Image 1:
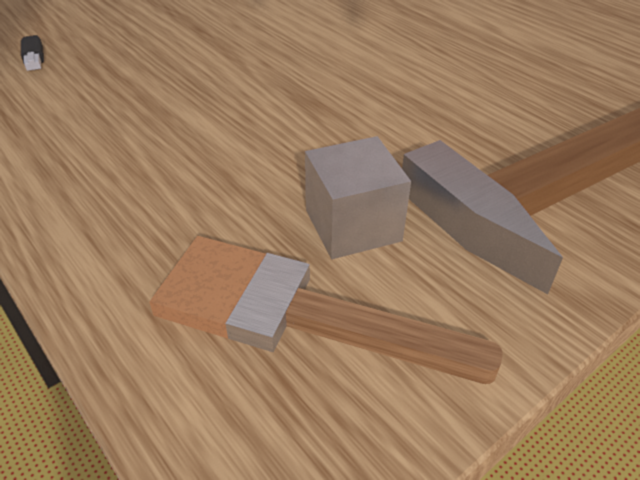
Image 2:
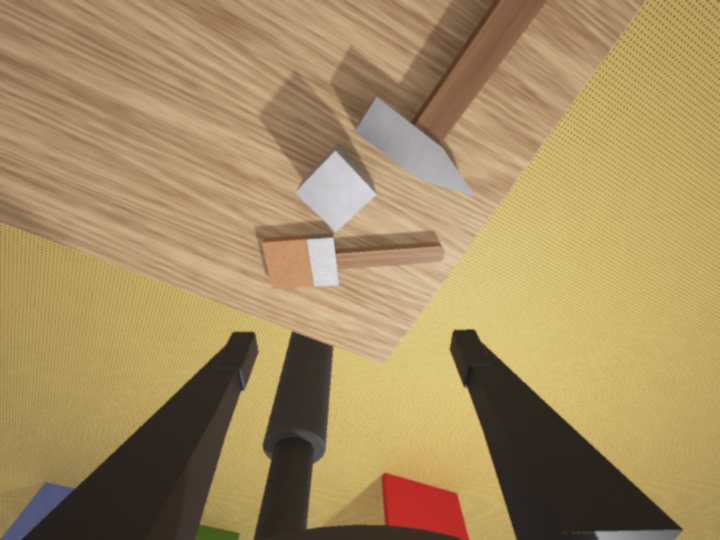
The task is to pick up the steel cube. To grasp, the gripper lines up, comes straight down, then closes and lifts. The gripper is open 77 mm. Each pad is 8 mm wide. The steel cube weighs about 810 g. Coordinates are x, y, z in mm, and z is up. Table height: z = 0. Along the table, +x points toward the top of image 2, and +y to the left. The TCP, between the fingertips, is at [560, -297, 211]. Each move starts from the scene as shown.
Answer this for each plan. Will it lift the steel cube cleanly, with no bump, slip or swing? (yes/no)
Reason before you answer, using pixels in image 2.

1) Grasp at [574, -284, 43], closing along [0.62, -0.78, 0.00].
Open fingertips: [303, 221] and [373, 163]
Their height above the table: 43 mm
Way in: clear.
The fingers overlap it by 4 mm from their tips.
Width at the pads: 47 mm
Once gripped, the pads press on it about 5° from head-on.
Weight: about 810 g
Center of mass: [337, 186], 1 mm horizontally from the middle of where it's gripped
The pads can hold that.
Answer: yes

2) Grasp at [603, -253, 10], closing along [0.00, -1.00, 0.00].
Open fingertips: [257, 150] and [346, 150]
Their height above the table: 10 mm
Way in: a finger hits the steel cube at [346, 163].
Answer: no

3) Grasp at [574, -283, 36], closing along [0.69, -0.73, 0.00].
Open fingertips: [306, 220] and [370, 157]
Their height above the table: 36 mm
Way in: clear.
The fingers overlap it by 11 mm from their tips.
Width at the pads: 46 mm
Once gripped, the pads press on it head-on.
Weight: about 810 g
Center of mass: [337, 186], 1 mm horizontally from the middle of where it's gripped
The pads can hold that.
Answer: yes
